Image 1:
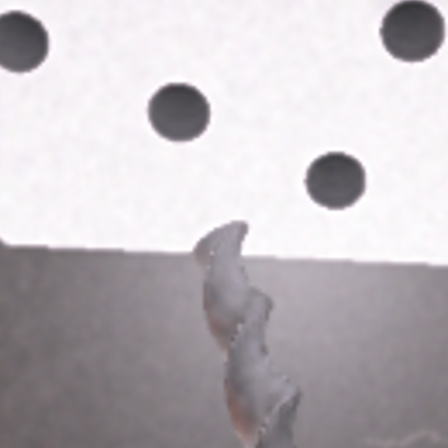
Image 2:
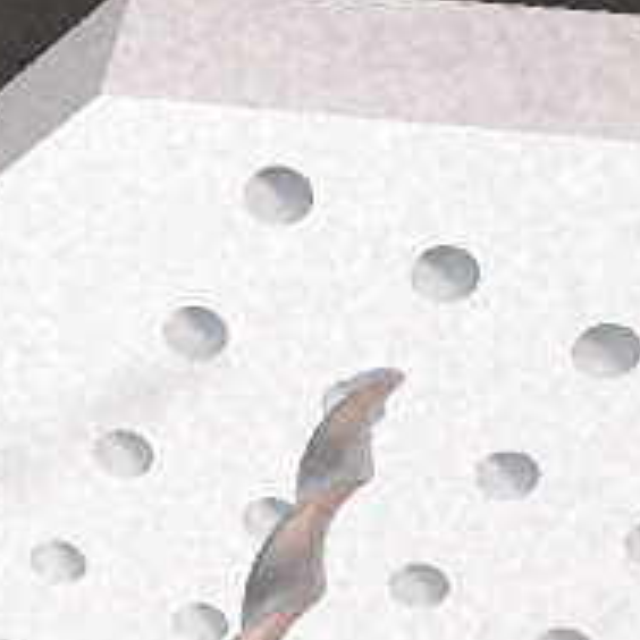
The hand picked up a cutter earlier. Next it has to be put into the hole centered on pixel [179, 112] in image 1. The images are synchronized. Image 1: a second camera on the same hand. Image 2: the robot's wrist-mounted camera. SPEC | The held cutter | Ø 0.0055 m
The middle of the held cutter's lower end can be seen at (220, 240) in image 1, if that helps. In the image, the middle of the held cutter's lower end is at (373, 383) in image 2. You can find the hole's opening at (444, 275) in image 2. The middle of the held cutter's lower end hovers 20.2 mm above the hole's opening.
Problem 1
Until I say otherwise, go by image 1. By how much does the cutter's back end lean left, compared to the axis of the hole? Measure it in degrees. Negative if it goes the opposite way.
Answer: -11
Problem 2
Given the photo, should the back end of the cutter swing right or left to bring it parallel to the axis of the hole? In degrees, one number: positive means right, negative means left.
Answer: -11
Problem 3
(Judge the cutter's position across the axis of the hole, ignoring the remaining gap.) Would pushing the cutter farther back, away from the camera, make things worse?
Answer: Yes
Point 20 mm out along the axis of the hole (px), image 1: (160, 203)
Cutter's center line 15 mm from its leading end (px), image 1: (244, 326)
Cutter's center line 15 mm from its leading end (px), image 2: (323, 498)
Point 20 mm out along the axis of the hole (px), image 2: (435, 419)
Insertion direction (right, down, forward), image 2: [0.19, -0.70, 0.69]
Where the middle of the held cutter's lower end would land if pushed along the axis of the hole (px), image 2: (388, 239)
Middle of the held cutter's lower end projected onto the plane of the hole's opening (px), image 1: (233, 145)
